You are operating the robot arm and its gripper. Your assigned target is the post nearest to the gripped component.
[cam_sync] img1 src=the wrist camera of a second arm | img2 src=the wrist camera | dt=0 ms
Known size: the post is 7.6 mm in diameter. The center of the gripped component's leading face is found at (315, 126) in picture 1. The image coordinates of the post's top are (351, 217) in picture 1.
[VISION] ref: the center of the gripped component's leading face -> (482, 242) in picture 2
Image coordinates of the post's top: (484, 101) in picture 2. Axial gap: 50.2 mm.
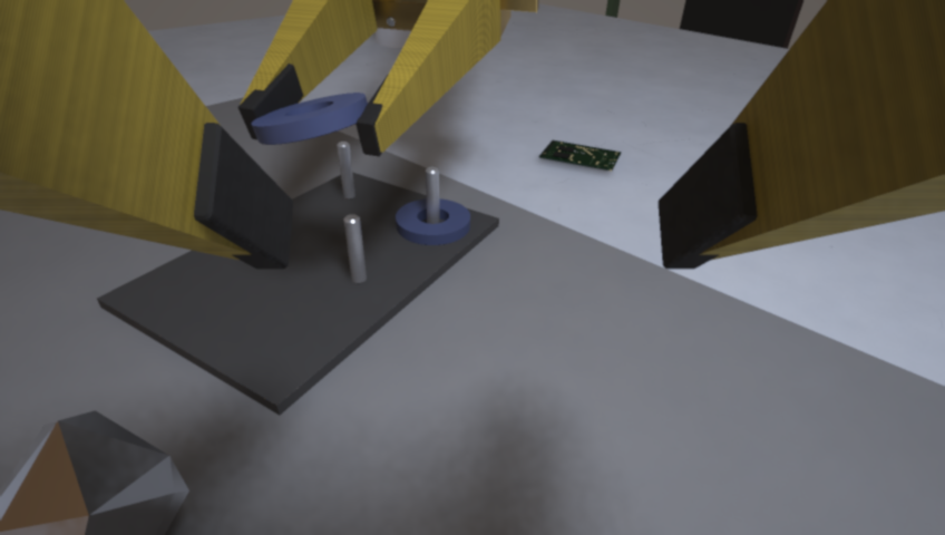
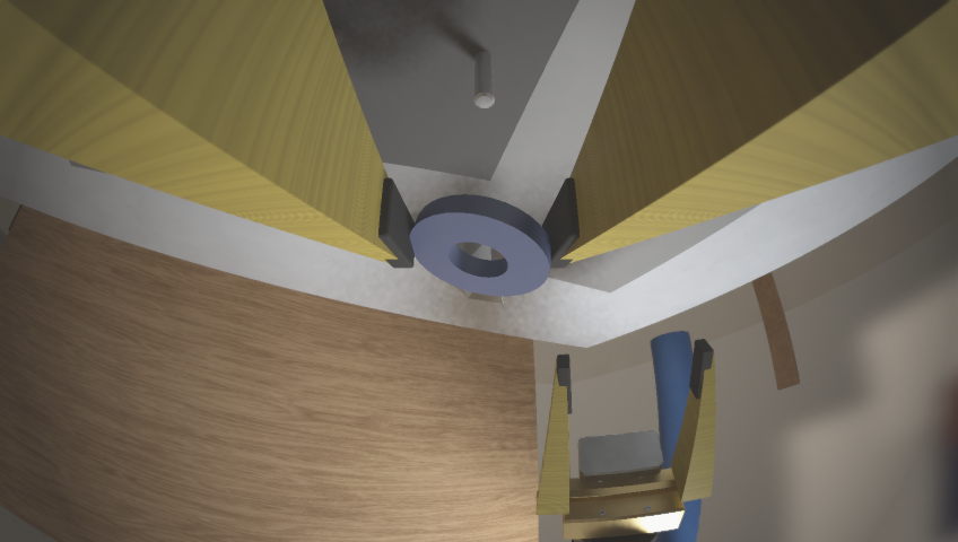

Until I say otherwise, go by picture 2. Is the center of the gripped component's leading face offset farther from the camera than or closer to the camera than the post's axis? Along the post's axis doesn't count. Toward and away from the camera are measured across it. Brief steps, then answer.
Picture 2: leading end at (482, 242), post at (484, 101)
Picture 1: leading end at (315, 126), post at (351, 217)
Let g be the gap along the axis, d the offset away from picture 2's camera, and s the offset to the right in picture 2
s ≈ -1.1 mm
In picture 2 it looks 43.4 mm out along the axis: 0.56 g + 0.83 d + 0.01 s = 43.4
In picture 1 it looks 36.4 mm out along the axis: 0.88 g - 0.43 d - 0.23 s = 36.4
Solving: g = 50.1 mm, d = 18.5 mm
So: farther
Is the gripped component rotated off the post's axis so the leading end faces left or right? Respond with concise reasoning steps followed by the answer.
Leading end at (482, 242)
10 mm back along its center line: (475, 269)
If it were straight, that would be at (482, 270)
The difference has a component of 7.8 px left
At about 3.32 px/mm, that's 7.8 / 3.32 = 2.3 mm
Its back end leans asin(2.3 / 10) = 13° that way, so its leading end points right
So: right
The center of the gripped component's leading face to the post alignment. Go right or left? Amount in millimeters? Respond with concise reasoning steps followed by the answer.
Leading end at (482, 242), post at (484, 101)
Gap along the axis ≈ 50.2 mm
Pushed straight on, it lands at (481, 138)
Its miss has a component of 2.9 px left
Scale that way ≈ 2.61 px/mm
Offset = 2.9 / 2.61 = 1.1 mm
So: right, 1.1 mm
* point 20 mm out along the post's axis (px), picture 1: (346, 178)
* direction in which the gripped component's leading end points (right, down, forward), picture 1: [0.19, 0.86, 0.48]
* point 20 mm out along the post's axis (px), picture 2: (485, 135)
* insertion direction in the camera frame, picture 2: [0.00, -0.89, 0.47]
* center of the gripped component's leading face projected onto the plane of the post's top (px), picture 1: (331, 236)
